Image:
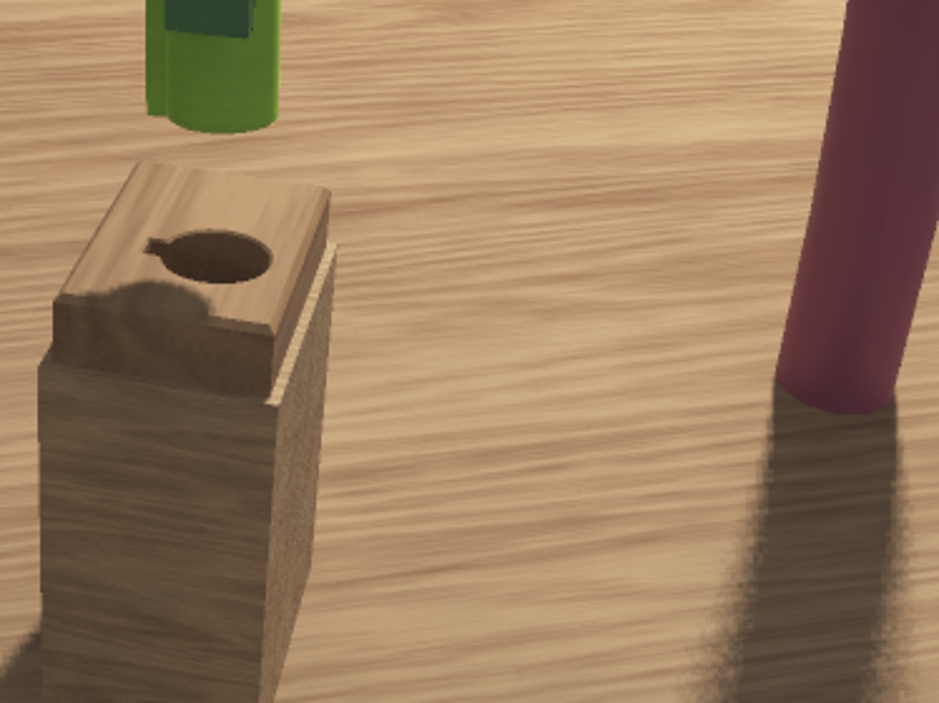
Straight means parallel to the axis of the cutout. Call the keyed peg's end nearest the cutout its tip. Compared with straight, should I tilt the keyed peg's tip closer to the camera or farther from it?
Farther from the camera.
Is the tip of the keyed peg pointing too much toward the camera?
Yes
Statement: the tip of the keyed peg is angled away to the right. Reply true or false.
true
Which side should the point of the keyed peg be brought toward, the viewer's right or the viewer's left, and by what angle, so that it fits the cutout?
The viewer's left, 3°
